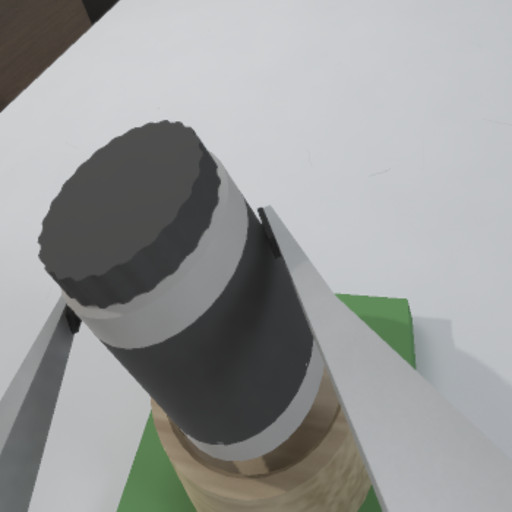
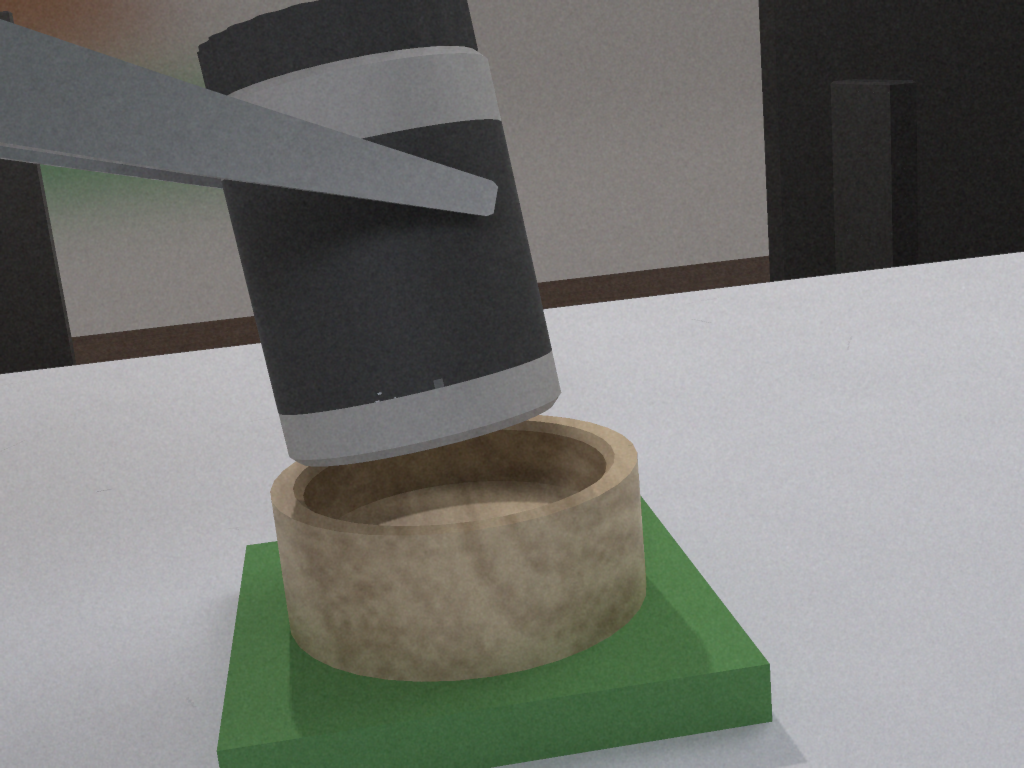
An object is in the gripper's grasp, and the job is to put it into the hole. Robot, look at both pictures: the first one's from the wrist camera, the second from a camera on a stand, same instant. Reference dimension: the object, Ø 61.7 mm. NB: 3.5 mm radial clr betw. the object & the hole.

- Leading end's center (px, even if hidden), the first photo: [247, 356]
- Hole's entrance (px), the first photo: [251, 359]
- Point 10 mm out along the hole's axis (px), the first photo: [244, 341]
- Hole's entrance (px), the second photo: [454, 466]
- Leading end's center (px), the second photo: [427, 430]
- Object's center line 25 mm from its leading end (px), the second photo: [402, 320]
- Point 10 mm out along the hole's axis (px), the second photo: [449, 424]
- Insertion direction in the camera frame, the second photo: [0.09, 0.96, 0.25]
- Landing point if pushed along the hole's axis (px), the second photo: [432, 472]
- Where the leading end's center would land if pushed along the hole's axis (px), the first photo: [254, 374]
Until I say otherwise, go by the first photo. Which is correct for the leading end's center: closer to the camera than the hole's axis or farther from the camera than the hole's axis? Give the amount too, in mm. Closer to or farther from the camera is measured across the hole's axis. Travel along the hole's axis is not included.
5.6 mm closer
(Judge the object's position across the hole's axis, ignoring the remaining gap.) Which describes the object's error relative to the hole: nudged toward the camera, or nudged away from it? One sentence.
It's nudged toward the camera.
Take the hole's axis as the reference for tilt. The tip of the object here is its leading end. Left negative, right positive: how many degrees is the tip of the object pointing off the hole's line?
11.0°
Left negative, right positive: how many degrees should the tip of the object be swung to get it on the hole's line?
-11.0°
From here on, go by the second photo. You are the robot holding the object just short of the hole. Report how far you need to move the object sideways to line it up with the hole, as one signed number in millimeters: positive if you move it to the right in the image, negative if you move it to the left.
+5.1 mm
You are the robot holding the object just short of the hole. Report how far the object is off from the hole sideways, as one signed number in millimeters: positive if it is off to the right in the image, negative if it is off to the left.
-5.1 mm
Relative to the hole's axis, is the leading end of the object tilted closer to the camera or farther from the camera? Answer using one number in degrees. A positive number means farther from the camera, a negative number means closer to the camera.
-8.7
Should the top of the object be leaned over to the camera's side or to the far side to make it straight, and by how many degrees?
To the camera's side, 8.7 degrees.
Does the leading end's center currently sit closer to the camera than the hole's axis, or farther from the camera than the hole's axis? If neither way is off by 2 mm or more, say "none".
Closer
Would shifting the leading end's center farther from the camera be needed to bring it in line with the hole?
Yes
